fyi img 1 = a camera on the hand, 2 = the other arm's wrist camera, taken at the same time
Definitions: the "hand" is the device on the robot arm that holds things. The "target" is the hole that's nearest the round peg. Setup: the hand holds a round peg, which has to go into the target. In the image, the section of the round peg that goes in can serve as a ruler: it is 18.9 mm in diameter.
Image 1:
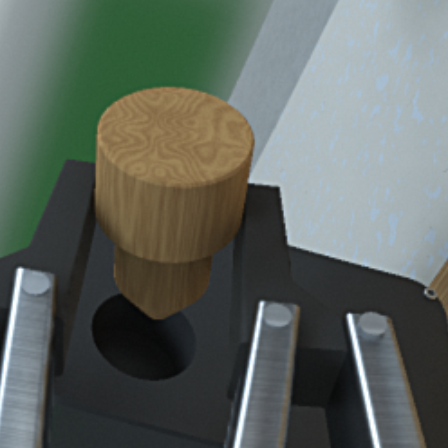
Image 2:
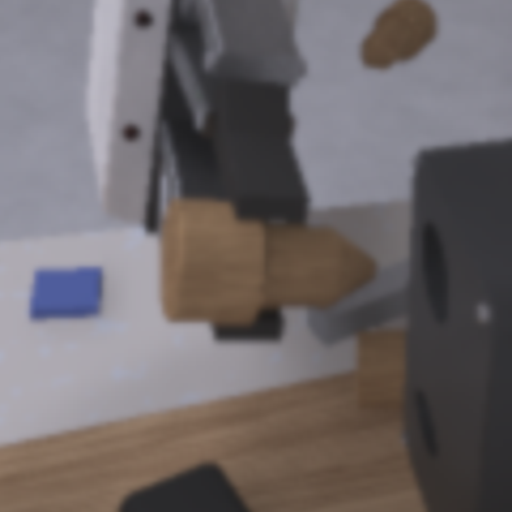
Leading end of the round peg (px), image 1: x=157, y=310
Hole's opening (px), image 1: x=144, y=334
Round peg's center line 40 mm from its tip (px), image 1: x=173, y=165
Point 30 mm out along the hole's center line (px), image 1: x=186, y=250
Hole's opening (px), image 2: x=434, y=272
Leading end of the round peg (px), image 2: x=373, y=269
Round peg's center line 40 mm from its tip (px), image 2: x=203, y=262
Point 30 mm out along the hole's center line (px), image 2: x=307, y=290
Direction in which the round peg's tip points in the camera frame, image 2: [0.95, 0.03, 0.32]
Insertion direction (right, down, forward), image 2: [0.98, -0.14, 0.16]
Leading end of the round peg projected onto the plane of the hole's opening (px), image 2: x=431, y=261
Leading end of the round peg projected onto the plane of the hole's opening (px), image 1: x=139, y=346
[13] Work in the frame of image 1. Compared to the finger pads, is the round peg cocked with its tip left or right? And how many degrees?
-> Right, 1.1°
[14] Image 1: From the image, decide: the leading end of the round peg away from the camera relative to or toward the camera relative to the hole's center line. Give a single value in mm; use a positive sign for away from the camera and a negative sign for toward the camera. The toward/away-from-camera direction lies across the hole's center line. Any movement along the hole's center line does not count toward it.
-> -3.5
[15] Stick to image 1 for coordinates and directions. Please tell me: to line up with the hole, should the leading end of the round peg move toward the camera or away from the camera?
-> Away
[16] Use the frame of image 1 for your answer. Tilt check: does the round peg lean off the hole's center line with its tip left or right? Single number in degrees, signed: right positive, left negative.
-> 12.8
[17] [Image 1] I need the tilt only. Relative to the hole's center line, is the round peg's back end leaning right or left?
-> Left
